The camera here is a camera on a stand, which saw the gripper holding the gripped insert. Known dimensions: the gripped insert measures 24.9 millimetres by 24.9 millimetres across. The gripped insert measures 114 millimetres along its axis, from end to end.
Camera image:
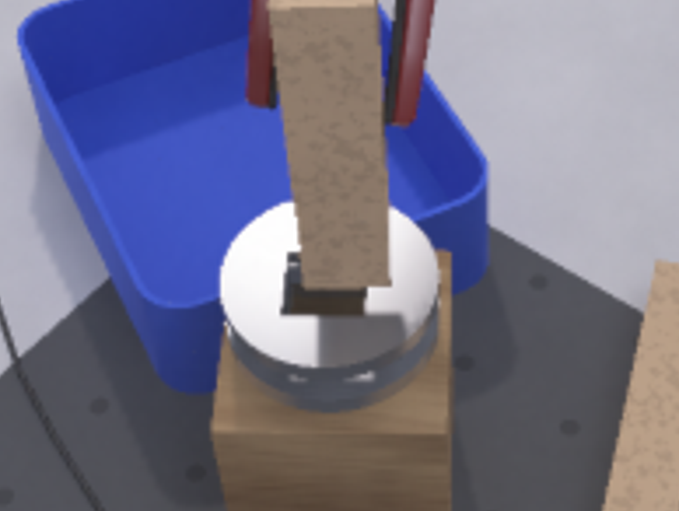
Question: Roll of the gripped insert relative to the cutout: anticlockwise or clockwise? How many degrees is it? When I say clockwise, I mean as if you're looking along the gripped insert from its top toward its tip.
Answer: 2.8° anticlockwise
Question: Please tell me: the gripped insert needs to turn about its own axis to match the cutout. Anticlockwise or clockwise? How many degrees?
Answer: 2.8° clockwise
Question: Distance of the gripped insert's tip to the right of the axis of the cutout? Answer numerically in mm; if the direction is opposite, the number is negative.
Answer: 7
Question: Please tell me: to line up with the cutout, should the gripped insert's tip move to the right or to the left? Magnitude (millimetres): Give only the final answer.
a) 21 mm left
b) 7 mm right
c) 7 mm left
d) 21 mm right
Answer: c
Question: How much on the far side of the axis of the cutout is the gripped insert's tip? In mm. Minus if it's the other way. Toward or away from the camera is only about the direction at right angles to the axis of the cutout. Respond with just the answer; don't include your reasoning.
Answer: -5
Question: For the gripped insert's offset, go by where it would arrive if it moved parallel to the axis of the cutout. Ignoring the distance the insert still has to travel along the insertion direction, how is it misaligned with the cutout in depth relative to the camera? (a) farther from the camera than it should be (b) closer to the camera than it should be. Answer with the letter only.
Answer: b
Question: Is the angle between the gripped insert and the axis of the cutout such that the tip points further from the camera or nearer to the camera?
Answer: Further
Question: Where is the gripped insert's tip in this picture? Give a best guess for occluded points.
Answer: (347, 253)
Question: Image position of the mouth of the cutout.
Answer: (325, 282)
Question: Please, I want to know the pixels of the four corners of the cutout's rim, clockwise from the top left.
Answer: (286, 249), (369, 250), (365, 317), (279, 316)
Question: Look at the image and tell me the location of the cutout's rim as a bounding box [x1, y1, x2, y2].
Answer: [279, 249, 369, 317]
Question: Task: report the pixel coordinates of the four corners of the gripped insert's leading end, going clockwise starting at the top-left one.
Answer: (305, 220), (390, 218), (391, 287), (304, 289)
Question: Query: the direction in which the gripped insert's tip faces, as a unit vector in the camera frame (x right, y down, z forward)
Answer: [0.00, 0.61, 0.79]
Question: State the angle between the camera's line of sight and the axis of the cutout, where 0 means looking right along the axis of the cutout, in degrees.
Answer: 38.2
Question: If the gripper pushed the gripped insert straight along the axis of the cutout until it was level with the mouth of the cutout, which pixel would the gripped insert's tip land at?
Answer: (351, 293)
